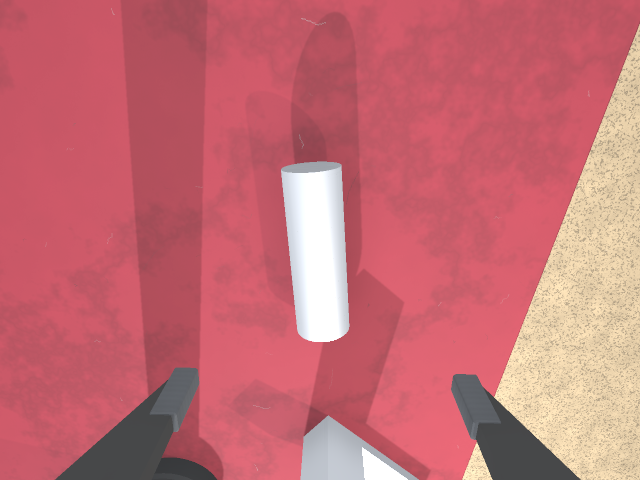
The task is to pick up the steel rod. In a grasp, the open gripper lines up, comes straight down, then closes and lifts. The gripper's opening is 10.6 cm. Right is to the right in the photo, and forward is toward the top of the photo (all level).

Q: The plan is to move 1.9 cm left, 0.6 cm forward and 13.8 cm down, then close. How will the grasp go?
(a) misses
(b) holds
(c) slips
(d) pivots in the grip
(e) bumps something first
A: b

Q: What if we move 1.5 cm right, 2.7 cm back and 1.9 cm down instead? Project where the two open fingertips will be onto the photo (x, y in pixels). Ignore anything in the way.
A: [247, 394] and [465, 400]

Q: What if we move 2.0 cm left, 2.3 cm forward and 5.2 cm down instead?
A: [186, 273] and [388, 277]

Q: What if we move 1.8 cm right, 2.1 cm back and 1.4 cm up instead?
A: [237, 440] and [499, 447]

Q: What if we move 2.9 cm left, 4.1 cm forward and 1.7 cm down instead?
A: [134, 270] and [383, 274]

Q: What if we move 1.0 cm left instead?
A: [176, 375] and [427, 381]

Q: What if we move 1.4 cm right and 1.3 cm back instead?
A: [233, 401] and [480, 407]

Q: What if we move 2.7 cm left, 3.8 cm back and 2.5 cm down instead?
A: [169, 403] and [376, 408]

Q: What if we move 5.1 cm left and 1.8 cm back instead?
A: [88, 408] and [328, 414]
